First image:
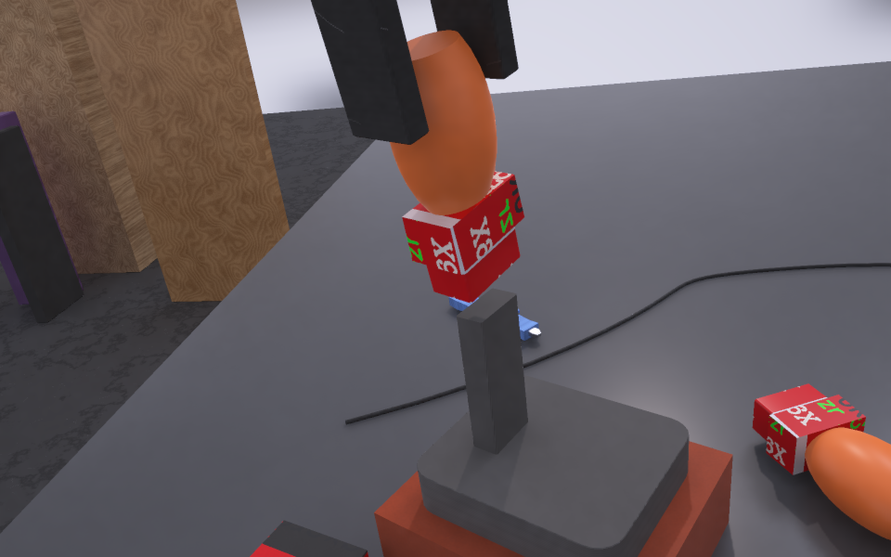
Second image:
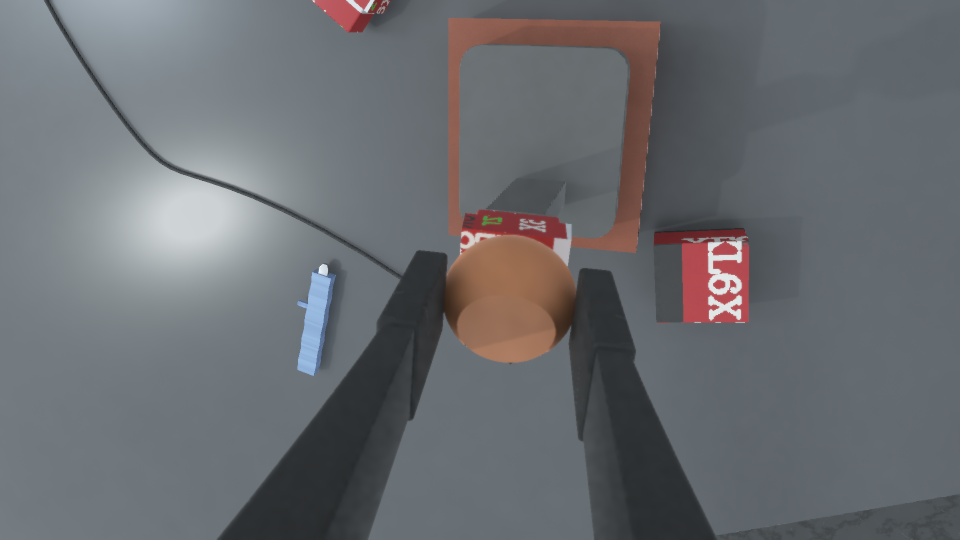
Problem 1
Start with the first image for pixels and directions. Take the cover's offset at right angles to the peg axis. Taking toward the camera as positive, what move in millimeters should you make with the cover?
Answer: -3 mm
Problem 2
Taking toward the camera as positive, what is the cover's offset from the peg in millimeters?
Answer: 3 mm
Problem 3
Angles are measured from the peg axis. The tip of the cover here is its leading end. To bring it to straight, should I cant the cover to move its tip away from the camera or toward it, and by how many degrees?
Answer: Tip toward the camera, 9°
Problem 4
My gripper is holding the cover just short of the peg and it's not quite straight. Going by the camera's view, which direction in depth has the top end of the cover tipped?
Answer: Toward the camera
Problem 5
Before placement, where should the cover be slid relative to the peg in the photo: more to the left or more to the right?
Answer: It should be slid more to the right.
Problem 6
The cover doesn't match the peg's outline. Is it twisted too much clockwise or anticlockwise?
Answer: clockwise
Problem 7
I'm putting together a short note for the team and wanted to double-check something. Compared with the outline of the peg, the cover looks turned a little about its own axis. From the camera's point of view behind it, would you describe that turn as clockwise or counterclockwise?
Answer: Clockwise
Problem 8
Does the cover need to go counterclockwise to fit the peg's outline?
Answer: Yes
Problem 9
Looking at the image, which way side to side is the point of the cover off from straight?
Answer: Right
